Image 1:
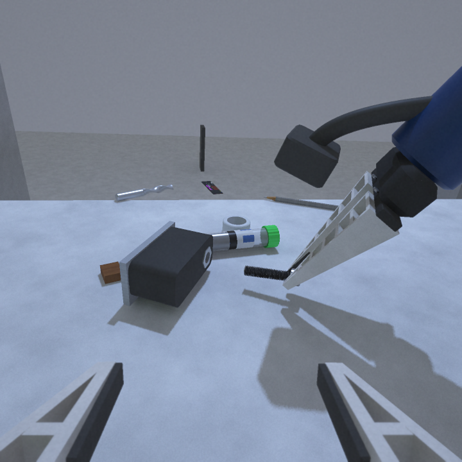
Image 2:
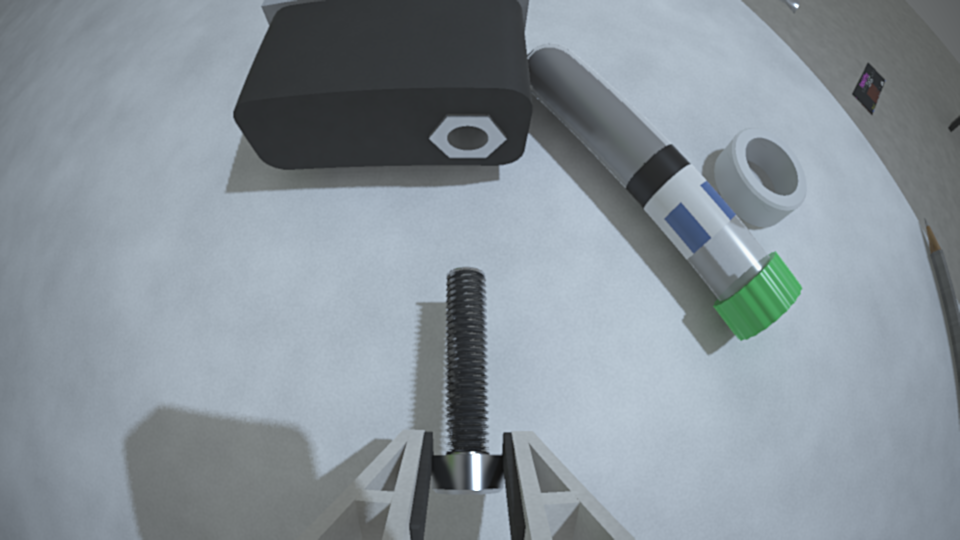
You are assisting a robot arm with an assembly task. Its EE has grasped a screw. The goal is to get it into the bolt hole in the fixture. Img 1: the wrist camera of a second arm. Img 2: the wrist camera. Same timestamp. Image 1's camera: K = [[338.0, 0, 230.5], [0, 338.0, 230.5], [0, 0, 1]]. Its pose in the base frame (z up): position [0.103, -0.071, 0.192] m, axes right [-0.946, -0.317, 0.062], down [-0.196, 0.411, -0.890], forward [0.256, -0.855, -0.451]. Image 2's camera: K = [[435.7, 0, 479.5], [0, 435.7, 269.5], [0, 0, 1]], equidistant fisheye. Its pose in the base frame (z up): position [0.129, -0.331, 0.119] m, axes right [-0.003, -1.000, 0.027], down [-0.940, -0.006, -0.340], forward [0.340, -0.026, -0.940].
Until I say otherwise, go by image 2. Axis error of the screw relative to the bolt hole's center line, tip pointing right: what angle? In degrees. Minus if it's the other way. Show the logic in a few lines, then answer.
Tip at (466, 274)
50 mm back along its center line: (467, 486)
If it were straight, that would be at (465, 484)
The difference has a component of 2.4 px right
At about 4.56 px/mm, that's 2.4 / 4.56 = 0.5 mm
Its back end leans asin(0.5 / 50) = 1° that way, so its tip points left
Answer: -1

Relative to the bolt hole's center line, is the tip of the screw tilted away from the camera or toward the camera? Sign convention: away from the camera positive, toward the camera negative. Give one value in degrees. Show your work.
Tip at (466, 274)
50 mm back along its center line: (467, 486)
If it were straight, that would be at (465, 484)
The difference has a component of 3.4 px toward the camera
At about 0.64 px/mm, that's 3.4 / 0.64 = 5.3 mm
Its back end leans asin(5.3 / 50) = 6° that way, so its tip points away from the camera
Answer: +6

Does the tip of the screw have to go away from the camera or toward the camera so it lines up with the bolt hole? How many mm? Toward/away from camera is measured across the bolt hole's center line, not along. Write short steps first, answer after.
Image 2: tip at (466, 274), bolt hole at (467, 138)
Image 1: tip at (245, 270), bolt hole at (207, 257)
Let g be the gap along the axis, d the offset away from image 2's camera, and s the offset to the right in image 2
s ≈ 0.0 mm
In image 2 it looks 32.9 mm out along the axis: 0.8 g + 0.6 d = 32.9
In image 1 it looks 3.7 mm across the axis (down is positive): 0.84 d - 0.54 s = 3.7
Solving: g = 37.8 mm, d = 4.4 mm
Answer: toward, 4.4 mm
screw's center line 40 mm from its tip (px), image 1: (287, 276)
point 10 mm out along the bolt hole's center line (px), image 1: (217, 259)
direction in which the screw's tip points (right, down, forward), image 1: [-0.95, -0.10, 0.29]
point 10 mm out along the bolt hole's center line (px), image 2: (467, 168)
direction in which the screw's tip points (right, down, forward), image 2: [-0.02, -0.90, 0.44]
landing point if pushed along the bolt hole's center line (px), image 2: (467, 147)
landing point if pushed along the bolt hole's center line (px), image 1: (207, 261)

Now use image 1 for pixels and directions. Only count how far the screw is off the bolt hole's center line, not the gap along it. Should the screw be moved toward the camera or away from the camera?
toward the camera

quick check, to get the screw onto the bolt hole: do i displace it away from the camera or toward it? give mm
toward the camera, 2.4 mm
